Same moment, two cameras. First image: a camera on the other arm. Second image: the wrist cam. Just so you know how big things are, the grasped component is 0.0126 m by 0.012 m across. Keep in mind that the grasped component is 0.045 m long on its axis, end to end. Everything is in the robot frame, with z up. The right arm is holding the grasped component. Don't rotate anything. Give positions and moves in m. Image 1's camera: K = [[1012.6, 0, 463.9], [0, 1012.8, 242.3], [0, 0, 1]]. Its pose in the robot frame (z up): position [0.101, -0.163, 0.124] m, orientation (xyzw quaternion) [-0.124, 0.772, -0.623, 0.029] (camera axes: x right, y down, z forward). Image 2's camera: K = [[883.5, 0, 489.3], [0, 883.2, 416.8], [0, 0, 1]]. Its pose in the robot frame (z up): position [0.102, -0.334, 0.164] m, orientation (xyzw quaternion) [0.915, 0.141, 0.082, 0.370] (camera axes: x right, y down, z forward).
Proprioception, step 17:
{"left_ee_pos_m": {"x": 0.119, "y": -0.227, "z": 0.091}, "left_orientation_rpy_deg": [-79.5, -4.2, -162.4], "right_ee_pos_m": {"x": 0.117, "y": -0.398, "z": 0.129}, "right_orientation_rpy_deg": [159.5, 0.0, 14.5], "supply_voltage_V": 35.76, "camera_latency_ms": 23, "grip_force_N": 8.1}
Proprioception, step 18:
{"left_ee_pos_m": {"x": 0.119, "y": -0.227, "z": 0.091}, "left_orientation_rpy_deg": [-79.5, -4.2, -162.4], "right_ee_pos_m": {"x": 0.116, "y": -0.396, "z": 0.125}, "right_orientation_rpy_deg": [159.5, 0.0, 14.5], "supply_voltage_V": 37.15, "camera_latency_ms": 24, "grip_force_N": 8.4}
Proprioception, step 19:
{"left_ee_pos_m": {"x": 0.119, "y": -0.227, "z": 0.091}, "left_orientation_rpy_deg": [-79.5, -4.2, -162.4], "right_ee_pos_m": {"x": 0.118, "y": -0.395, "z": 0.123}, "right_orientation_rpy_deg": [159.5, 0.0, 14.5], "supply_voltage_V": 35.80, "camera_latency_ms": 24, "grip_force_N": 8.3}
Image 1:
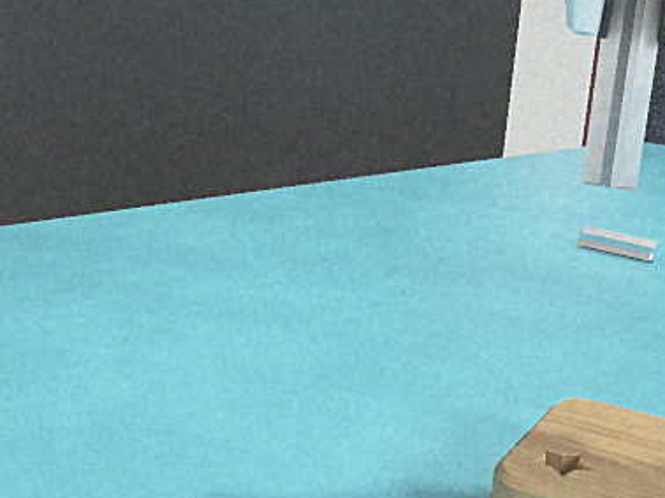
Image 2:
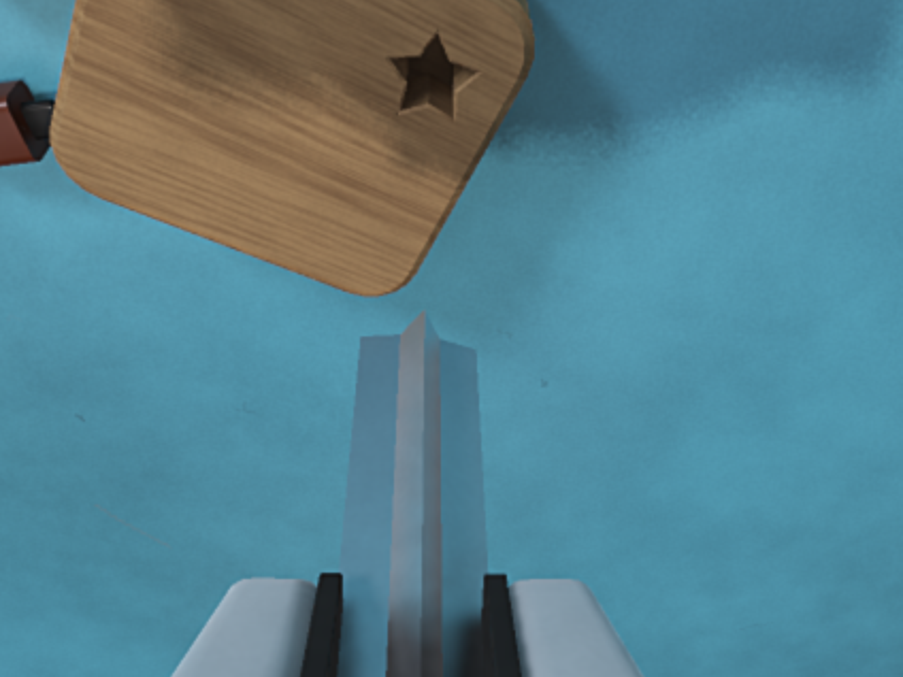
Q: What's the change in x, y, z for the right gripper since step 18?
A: {"x": 0.002, "y": 0.001, "z": -0.002}
